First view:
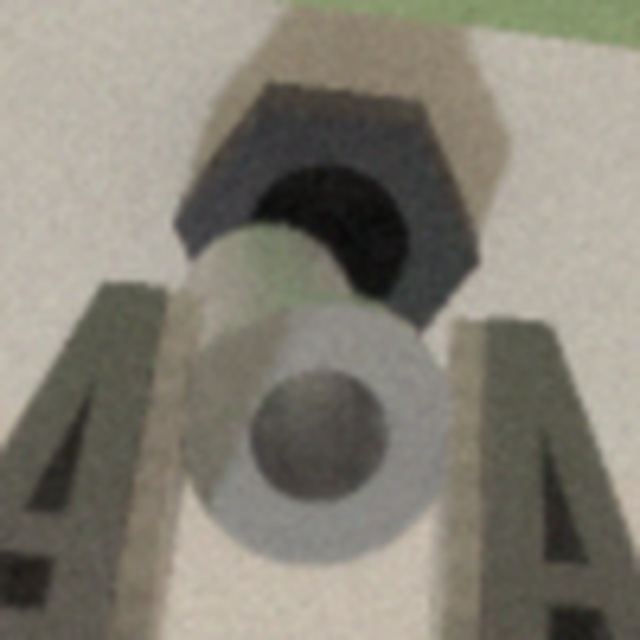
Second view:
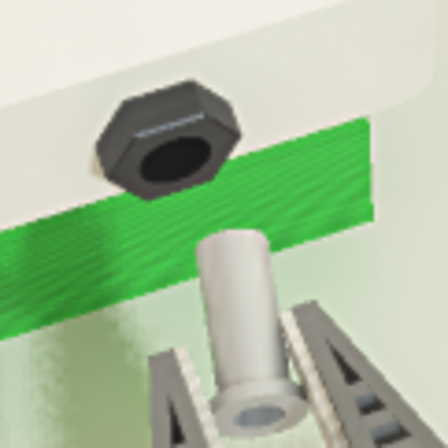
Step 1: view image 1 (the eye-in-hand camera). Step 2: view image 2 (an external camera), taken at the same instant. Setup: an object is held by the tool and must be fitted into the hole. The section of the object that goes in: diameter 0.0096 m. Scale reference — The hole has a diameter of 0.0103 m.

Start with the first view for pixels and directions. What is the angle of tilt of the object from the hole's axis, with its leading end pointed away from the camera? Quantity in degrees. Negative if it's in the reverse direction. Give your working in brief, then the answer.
Leading end at (263, 309)
20 mm back along its center line: (311, 416)
If it were straight, that would be at (238, 440)
The difference has a component of 31.8 px nearer to the camera
At about 19.44 px/mm, that's 31.8 / 19.44 = 1.6 mm
Its rear end leans asin(1.6 / 20) = 5° that way, so its leading end points further from the camera
Answer: 5

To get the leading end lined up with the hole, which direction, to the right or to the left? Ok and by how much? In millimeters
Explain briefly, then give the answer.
Leading end at (263, 309), hole at (326, 244)
Gap along the axis ≈ 14.7 mm
Pushed straight in, it lands at (276, 235)
Its miss has a component of 50.6 px to the left
Scale that way ≈ 16.12 px/mm
Offset = 50.6 / 16.12 = 3.1 mm
Answer: 3.1 mm right

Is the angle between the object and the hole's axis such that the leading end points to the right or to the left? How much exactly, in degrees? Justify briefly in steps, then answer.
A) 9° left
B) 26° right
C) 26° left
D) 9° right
Leading end at (263, 309)
20 mm back along its center line: (311, 416)
If it were straight, that would be at (238, 440)
The difference has a component of 68.0 px to the right
At about 20.89 px/mm, that's 68.0 / 20.89 = 3.3 mm
Its rear end leans asin(3.3 / 20) = 9° that way, so its leading end points to the left
Answer: A
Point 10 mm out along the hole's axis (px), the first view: (320, 294)
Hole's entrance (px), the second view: (175, 160)
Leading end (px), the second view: (231, 246)
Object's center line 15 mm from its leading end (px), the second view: (249, 354)
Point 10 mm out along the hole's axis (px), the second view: (197, 222)
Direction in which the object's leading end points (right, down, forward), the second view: [-0.15, -0.74, 0.65]
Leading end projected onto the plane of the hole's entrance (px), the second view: (197, 154)

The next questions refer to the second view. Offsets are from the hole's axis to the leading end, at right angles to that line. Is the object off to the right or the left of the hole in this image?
The right

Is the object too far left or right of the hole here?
right
